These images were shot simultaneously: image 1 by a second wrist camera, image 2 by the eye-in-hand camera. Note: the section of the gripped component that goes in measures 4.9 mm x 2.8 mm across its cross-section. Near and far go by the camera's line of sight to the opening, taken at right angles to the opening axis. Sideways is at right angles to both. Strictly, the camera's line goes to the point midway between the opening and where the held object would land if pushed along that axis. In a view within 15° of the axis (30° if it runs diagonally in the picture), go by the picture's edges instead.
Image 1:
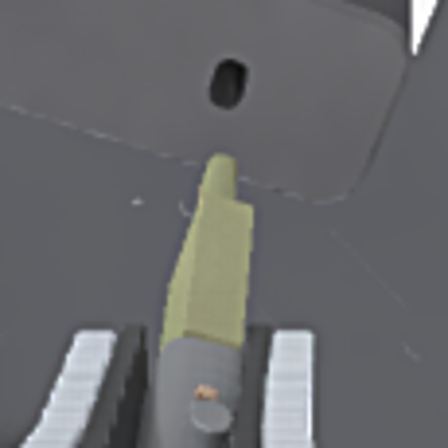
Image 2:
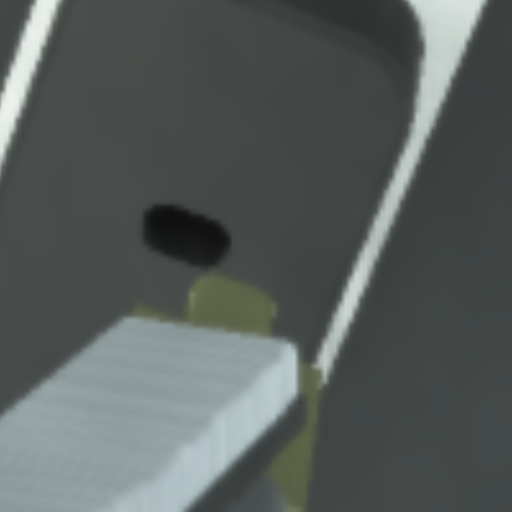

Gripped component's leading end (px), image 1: [219, 175]
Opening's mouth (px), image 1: [228, 84]
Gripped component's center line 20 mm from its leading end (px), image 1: [203, 309]
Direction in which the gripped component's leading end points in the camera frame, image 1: [0.00, -0.60, 0.80]
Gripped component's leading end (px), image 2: [232, 301]
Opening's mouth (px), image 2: [184, 236]
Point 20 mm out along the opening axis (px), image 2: [140, 362]
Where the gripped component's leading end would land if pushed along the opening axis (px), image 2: [249, 240]
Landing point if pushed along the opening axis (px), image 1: [229, 120]
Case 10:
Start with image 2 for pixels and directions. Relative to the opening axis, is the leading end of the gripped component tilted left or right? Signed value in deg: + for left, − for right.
1
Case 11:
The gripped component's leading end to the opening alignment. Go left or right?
Left
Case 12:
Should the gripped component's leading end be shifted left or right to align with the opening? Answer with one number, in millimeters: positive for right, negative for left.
-4
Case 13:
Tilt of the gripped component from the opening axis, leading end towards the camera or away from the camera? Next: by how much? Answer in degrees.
2° away
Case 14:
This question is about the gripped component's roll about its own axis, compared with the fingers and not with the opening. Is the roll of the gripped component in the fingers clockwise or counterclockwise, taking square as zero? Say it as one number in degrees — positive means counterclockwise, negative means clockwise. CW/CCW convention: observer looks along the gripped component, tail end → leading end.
-19
